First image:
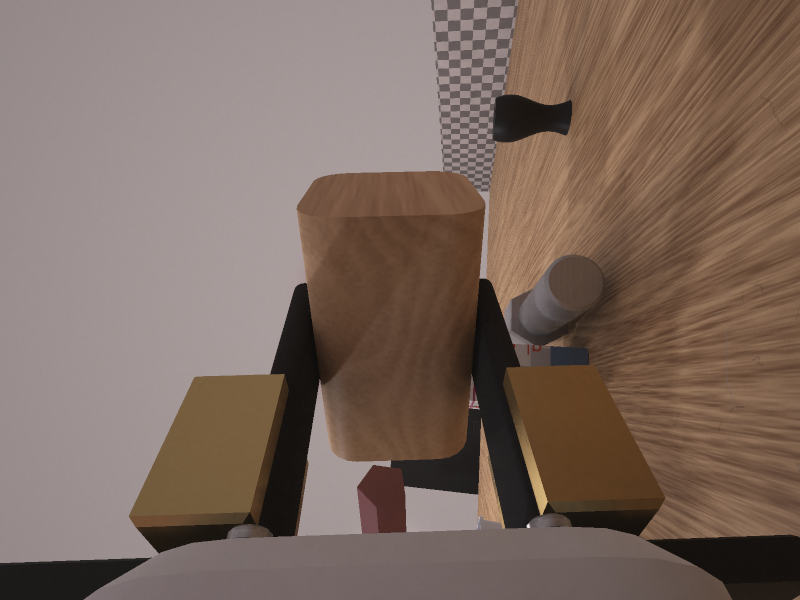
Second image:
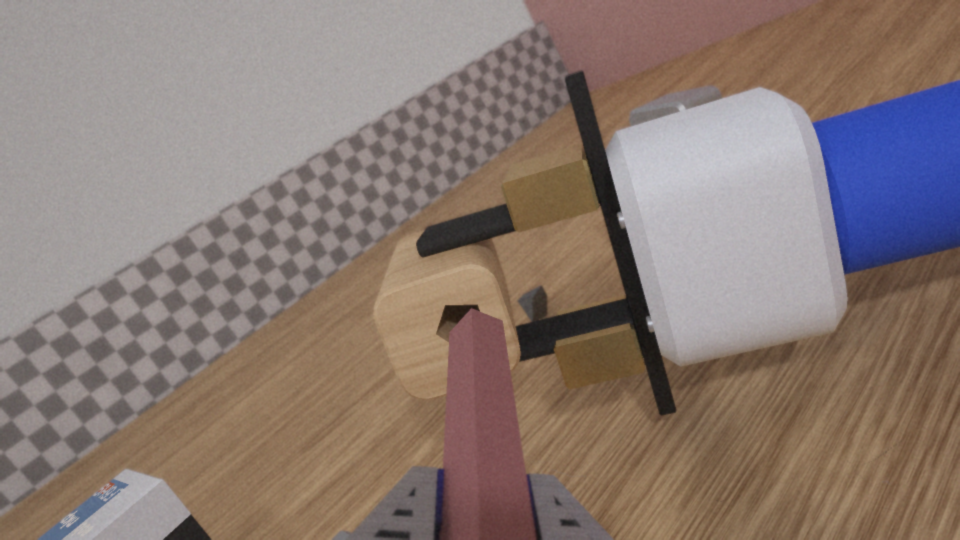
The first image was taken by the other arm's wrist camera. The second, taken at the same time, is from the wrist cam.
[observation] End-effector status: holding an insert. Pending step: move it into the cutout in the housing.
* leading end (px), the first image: (382, 484)
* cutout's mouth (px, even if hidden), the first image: (391, 422)
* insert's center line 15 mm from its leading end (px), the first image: (384, 515)
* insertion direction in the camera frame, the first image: [-0.02, -0.88, -0.48]
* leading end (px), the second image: (478, 334)
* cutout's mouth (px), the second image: (461, 325)
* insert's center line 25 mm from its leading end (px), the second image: (480, 375)
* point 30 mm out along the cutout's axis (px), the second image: (461, 368)
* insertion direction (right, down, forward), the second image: [-0.02, -0.29, 0.96]
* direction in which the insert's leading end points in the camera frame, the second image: [-0.02, -0.30, 0.95]
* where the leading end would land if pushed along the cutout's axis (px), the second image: (476, 310)
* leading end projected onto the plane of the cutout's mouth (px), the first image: (380, 438)
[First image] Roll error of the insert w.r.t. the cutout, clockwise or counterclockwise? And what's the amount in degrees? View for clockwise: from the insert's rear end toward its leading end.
23° clockwise
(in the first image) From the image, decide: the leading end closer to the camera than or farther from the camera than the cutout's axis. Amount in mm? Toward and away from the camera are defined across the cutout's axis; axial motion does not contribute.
5.7 mm closer
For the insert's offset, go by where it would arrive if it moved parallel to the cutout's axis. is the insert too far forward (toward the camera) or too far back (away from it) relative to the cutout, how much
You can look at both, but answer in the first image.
too far forward, 5.7 mm
